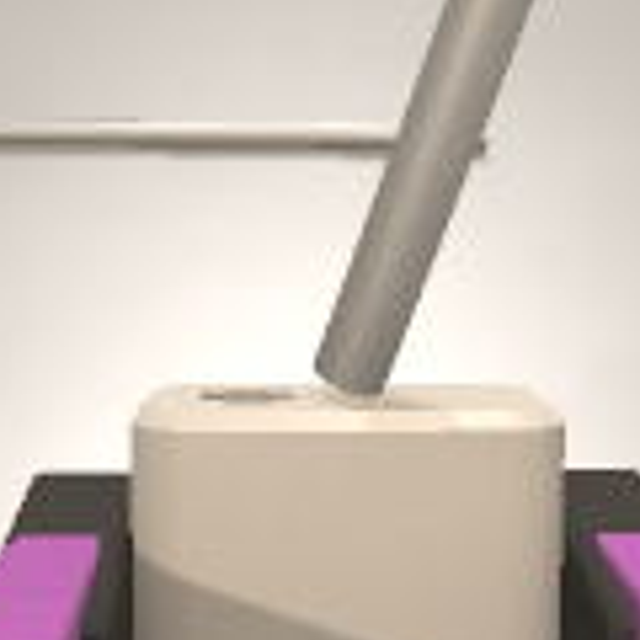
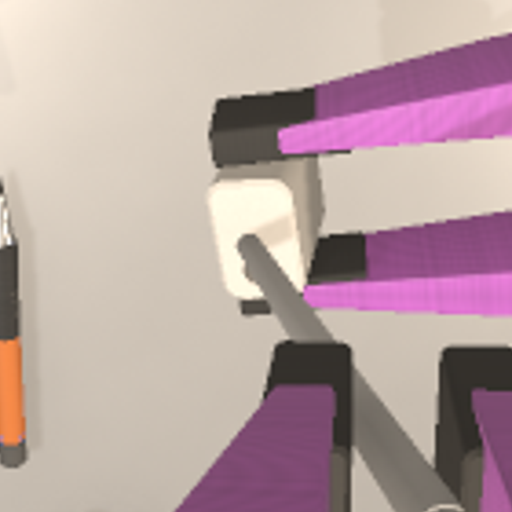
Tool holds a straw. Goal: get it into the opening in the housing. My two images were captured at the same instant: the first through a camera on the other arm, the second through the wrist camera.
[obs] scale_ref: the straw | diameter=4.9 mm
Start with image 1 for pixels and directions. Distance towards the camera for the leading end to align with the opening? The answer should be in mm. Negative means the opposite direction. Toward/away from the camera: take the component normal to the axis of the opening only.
+0.8

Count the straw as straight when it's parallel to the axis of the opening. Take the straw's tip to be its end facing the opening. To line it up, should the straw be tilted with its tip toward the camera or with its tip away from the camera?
Tilt it 20° with its tip toward the camera.

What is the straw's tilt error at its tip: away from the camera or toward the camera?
The tip is off by 20° away from the camera.

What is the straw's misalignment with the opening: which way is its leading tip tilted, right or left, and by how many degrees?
Left, 18 degrees
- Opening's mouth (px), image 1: (246, 396)
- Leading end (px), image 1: (348, 375)
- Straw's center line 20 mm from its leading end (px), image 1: (456, 90)
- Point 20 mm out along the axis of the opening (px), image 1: (246, 80)
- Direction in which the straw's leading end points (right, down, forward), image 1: [-0.30, 0.88, 0.38]
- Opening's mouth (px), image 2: (258, 271)
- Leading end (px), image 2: (249, 245)
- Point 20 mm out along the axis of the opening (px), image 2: (238, 328)
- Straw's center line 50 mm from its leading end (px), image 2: (286, 302)
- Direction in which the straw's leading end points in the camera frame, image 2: [-0.19, -0.11, 0.98]
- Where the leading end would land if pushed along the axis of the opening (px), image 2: (250, 242)
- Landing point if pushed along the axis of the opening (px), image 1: (348, 394)

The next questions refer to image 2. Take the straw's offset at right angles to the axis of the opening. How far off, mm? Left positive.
3.5 mm
